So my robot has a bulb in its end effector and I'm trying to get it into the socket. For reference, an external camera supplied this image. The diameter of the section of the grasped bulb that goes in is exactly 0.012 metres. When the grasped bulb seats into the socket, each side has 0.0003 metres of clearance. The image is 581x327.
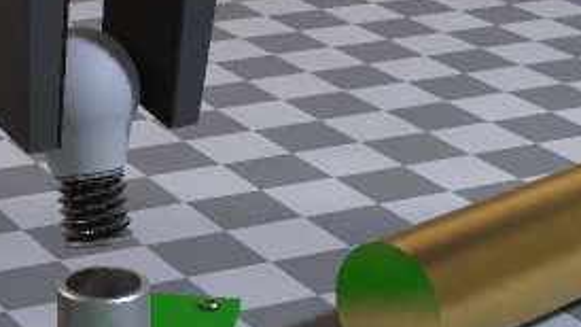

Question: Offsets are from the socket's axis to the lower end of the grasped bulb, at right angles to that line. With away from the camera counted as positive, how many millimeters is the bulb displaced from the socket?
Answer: 3.2 mm
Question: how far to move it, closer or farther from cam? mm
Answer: closer, 3.2 mm
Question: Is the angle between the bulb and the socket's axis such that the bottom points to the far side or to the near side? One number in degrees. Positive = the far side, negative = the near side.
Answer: -13
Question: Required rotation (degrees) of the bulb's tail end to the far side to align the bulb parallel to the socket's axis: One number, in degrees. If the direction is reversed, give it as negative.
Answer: -13
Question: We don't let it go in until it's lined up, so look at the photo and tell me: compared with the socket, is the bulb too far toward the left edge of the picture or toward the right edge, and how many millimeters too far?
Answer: Toward the left edge, 0.7 mm
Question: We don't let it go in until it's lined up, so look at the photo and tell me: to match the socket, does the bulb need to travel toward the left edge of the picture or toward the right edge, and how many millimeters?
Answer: Toward the right edge, 0.7 mm
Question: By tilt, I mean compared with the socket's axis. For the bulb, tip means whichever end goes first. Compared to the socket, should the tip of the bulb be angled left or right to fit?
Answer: Left.
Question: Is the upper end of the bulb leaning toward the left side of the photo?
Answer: Yes
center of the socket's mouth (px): (103,282)
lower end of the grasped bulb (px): (98,242)
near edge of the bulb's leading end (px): (97,247)
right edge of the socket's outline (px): (141,282)
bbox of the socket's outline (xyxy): [65, 268, 141, 297]
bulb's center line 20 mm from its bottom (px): (81,120)
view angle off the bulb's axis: 82 deg
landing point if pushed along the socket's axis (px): (99,274)
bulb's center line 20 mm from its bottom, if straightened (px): (97,125)
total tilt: 15 deg
